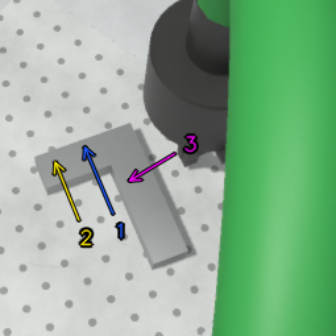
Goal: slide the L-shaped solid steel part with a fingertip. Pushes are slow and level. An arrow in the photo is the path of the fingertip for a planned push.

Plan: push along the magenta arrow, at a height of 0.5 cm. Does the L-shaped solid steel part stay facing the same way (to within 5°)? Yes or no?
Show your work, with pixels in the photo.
The push goes from (174, 153) to (129, 180).
In the photo, it goes mostly left.
The center of mass is at (119, 185).
The push's line passes through the center of mass.
Pushing left, through the center of mass, slides it with almost no turn.
Answer: Yes
